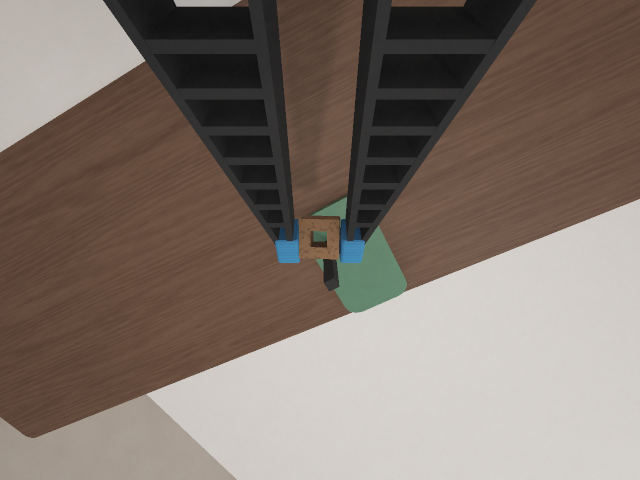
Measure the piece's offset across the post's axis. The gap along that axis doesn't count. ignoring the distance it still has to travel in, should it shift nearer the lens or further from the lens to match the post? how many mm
further from the lens, 37.1 mm

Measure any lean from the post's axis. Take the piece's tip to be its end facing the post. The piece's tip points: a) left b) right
b

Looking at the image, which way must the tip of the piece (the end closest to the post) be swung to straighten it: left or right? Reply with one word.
left

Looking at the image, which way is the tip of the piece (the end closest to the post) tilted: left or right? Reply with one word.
right

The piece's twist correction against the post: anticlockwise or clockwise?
The twist correction is anticlockwise.

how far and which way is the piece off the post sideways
4.0 mm left

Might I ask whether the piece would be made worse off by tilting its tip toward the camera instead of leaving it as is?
No

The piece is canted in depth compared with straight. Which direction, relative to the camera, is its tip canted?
Away from the camera

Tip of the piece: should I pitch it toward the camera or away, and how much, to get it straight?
Toward, 11.1°
